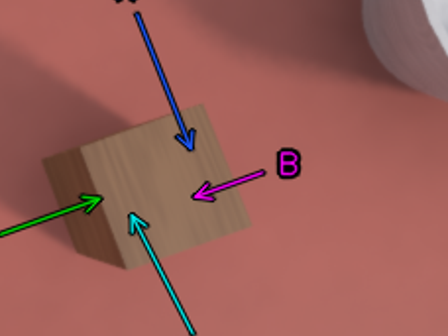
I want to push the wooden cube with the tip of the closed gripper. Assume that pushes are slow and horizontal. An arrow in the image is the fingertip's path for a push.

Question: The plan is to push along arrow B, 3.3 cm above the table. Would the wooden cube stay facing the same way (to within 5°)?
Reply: No
